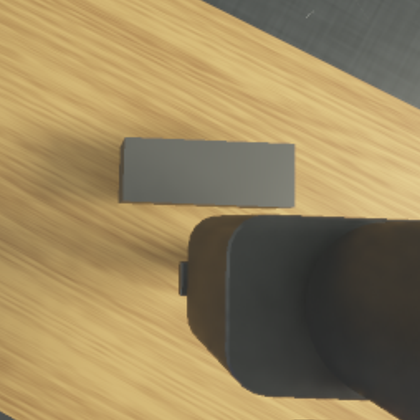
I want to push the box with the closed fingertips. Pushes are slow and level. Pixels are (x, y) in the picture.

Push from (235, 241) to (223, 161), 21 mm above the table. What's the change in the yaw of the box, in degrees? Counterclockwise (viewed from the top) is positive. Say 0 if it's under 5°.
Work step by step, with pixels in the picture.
In the picture, it goes mostly up.
The center of mass is at (201, 175).
The push's line passes right of the center of mass.
Pushing up, right of the center of mass, turns it counterclockwise.
Answer: 30
